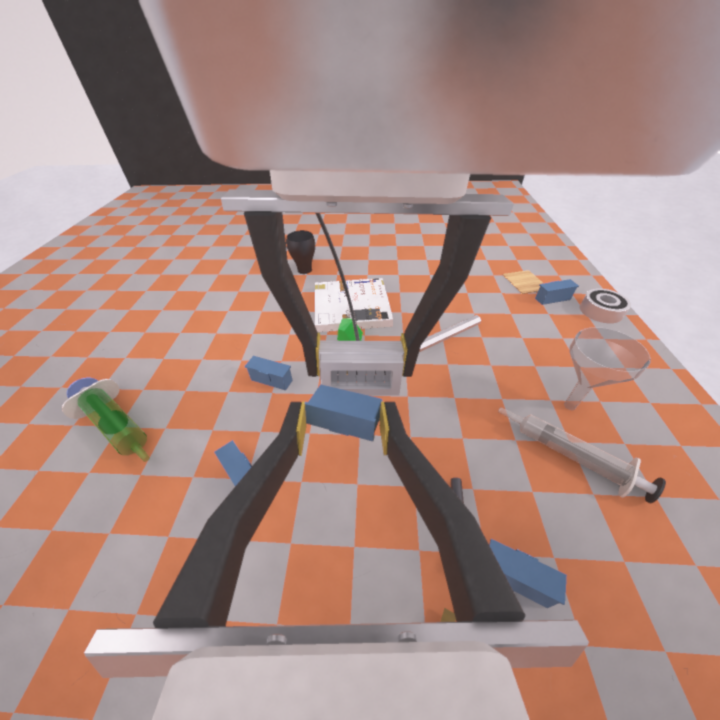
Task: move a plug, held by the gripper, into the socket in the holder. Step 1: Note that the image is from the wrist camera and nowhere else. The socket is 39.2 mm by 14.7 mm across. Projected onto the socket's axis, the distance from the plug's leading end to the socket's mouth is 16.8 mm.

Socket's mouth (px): x=361, y=379
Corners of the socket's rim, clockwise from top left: x=330, y=370, x=393, y=370, x=391, y=388, x=330, y=388
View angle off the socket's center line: 38 deg
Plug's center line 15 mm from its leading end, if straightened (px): x=350, y=418

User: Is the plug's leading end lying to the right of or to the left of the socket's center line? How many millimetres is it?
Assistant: Left, 7.5 mm

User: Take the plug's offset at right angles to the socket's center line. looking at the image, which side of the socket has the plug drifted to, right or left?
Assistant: left

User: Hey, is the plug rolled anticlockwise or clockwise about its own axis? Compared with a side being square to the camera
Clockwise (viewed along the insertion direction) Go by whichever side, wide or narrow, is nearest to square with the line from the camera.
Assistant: Anticlockwise
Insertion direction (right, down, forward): [-0.02, -0.57, 0.82]
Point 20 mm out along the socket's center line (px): x=362, y=400

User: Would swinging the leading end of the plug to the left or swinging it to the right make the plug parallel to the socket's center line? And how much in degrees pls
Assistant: Left, 20 deg

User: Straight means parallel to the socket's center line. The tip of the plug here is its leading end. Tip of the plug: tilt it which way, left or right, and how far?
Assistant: 20° to the left

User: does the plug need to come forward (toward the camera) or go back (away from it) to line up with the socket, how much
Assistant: forward, 2.0 mm

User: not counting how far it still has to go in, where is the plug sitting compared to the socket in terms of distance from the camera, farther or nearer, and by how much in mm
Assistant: farther, 2.0 mm
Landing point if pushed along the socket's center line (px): x=349, y=382
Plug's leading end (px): x=350, y=400
